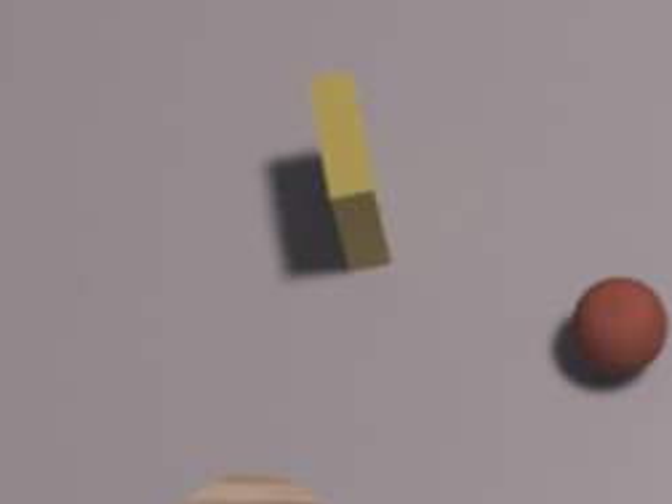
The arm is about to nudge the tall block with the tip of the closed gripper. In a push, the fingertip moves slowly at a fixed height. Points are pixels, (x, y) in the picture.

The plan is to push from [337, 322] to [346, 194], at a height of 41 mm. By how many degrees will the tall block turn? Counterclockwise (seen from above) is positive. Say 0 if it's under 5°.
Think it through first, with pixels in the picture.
In the picture, it goes mostly up.
The center of mass is at [350, 173]. Projected to the push's height, it's at [348, 163].
The push's line passes through the center of mass.
Pushing up, through the center of mass, slides it with almost no turn.
Answer: 0
